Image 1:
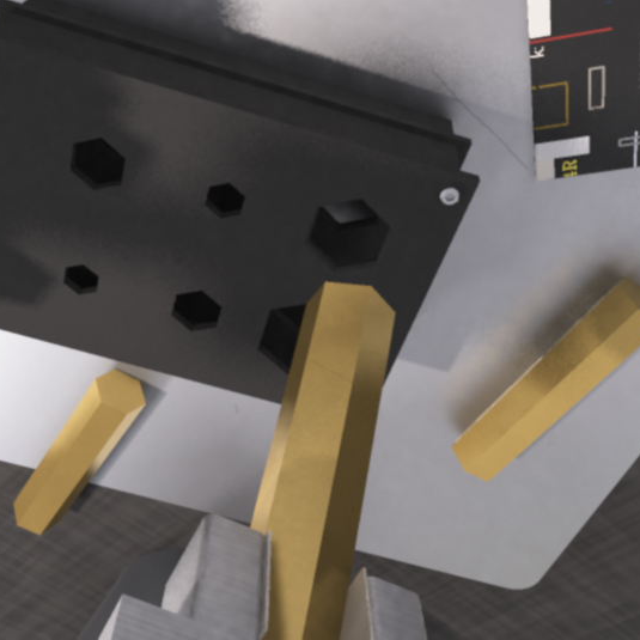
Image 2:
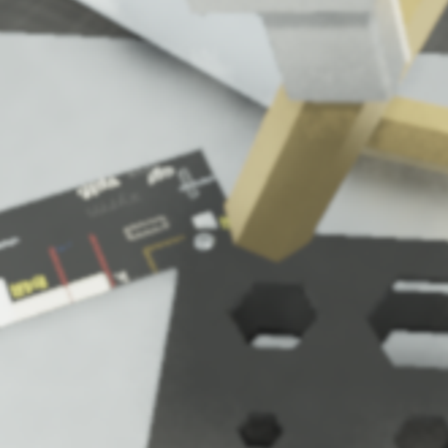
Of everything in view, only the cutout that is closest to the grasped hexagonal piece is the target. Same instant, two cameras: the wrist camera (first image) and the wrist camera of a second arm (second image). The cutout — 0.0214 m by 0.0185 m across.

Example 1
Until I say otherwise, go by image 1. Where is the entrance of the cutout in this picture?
(348, 236)

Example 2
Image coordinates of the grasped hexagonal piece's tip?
(350, 307)

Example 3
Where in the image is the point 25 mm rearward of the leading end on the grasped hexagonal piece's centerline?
(329, 406)

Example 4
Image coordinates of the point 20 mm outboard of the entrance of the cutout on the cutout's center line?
(345, 281)

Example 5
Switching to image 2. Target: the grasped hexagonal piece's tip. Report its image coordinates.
(267, 223)

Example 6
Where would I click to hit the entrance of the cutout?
(273, 311)

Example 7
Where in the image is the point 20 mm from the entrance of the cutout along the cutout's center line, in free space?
(270, 258)

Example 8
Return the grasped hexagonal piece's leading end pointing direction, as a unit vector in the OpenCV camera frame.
[-0.33, 0.51, 0.80]

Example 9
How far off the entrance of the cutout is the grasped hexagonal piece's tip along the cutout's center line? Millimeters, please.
30.4 mm

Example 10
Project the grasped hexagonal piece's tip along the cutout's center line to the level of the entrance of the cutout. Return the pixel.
(272, 307)

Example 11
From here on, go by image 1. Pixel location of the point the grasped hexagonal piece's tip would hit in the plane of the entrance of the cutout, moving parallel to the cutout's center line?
(354, 236)

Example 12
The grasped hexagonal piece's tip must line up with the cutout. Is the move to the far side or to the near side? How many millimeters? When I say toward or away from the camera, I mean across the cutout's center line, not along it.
0.1 mm to the far side

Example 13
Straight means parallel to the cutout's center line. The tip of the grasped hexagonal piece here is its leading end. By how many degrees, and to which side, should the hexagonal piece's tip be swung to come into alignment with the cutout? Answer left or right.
7 degrees, left

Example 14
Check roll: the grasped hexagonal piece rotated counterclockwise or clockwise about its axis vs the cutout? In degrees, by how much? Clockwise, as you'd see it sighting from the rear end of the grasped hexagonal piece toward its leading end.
10° clockwise

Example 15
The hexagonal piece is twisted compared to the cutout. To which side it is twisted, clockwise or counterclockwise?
Clockwise

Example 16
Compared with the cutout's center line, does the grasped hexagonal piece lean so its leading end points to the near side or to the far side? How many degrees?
18° to the near side

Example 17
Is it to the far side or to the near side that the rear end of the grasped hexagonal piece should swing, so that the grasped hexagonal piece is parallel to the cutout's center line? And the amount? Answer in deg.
18° to the near side
